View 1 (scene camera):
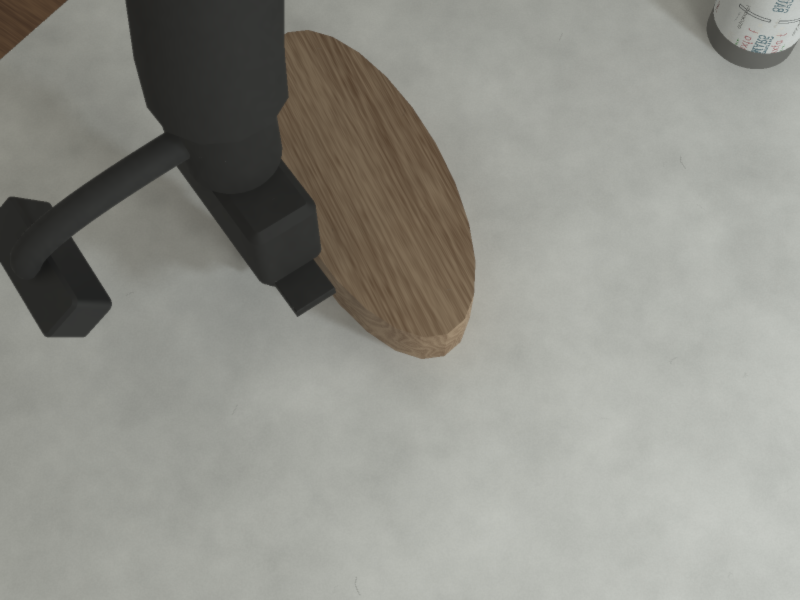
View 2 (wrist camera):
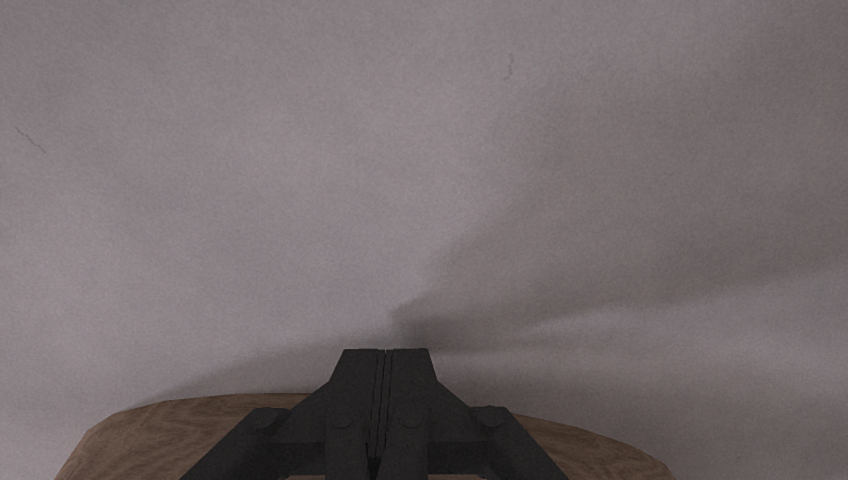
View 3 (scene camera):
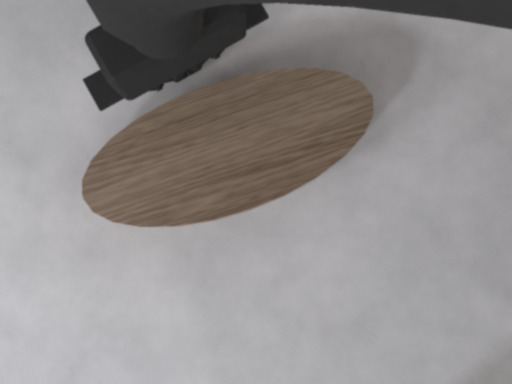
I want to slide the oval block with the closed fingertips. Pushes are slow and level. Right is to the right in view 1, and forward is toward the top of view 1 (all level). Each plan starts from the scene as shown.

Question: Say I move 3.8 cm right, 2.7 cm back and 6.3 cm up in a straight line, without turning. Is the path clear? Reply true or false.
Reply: true

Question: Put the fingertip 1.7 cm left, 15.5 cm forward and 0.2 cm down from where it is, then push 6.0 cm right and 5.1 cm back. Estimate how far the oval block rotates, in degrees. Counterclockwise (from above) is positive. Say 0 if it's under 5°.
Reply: -16

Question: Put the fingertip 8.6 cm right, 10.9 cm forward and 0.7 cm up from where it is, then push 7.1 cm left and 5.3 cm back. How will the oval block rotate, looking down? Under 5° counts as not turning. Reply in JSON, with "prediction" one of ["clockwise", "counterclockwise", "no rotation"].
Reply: {"prediction": "counterclockwise"}

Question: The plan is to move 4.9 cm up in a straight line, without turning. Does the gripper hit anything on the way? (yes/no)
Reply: no

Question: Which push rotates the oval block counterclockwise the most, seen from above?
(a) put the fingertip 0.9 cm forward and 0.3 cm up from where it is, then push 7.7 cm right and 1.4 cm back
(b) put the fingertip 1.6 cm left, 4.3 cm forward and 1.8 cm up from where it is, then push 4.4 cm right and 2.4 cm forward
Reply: (a)

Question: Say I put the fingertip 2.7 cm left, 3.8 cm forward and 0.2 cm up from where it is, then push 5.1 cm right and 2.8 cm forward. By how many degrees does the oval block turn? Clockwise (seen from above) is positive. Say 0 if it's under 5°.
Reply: 18
